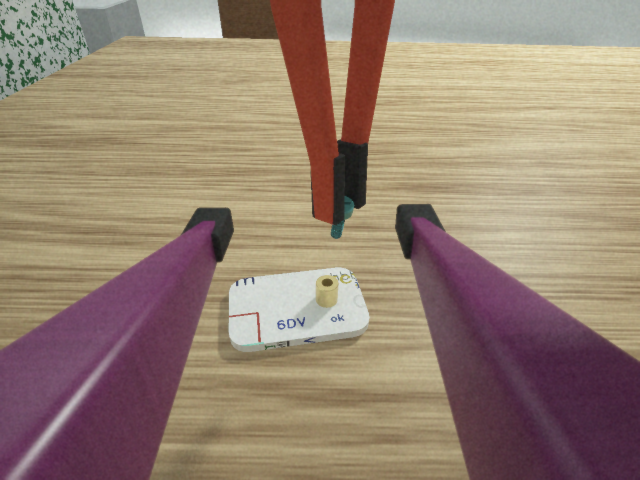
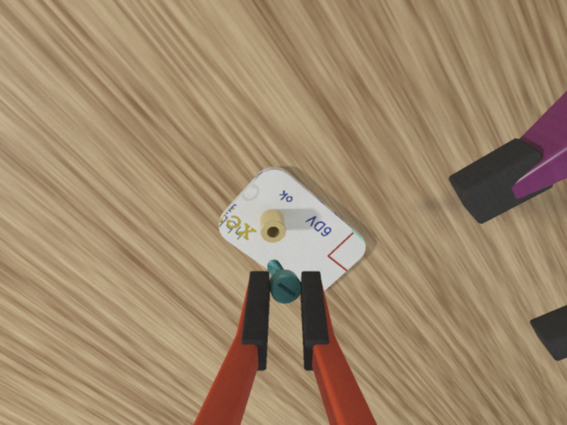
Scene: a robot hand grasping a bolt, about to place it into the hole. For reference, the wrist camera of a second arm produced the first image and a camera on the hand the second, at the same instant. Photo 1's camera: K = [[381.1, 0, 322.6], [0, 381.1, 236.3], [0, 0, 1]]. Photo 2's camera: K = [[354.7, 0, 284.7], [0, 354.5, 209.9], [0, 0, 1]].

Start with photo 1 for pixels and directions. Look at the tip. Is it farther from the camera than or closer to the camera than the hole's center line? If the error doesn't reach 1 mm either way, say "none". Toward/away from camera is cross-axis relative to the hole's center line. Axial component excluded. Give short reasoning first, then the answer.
Photo 1: tip at (336, 234), hole at (327, 282)
Photo 2: tip at (273, 265), hole at (273, 232)
Let g be the gap along the axis, d the offset away from photo 1's camera, and s the offset to the right in photo 1
s ≈ 3.6 mm
In photo 1 it looks 24.6 mm out along the axis: 0.7 g + 0.71 d - 0.01 s = 24.6
In photo 2 it looks -1.3 mm across the axis (right is positive): -0.87 d - 0.5 s = -1.3
Solving: g = 35.8 mm, d = -0.6 mm
So: none
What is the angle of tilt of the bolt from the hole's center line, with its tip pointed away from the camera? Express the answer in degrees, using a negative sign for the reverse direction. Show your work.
If it were straight, the bolt would be seen about 52° from end-on
It's seen about 38° from end-on
Its tail end leans 52 - 38 = 14° closer to the camera, so its tip points farther from the camera
So: +14
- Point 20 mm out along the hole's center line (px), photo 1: (328, 256)
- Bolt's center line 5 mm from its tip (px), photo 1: (337, 228)
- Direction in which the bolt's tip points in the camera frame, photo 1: [-0.09, 0.60, 0.80]
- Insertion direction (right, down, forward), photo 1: [-0.02, 0.78, 0.62]
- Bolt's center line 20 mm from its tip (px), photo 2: (284, 285)
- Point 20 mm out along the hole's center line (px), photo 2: (275, 252)
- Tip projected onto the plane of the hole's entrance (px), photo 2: (270, 226)
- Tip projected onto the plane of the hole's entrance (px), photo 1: (333, 283)
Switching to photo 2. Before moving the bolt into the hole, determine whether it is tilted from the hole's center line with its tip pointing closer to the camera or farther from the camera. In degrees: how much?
Farther, 12°
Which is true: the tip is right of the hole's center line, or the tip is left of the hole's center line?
Left
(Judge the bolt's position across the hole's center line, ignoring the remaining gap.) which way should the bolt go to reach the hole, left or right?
right
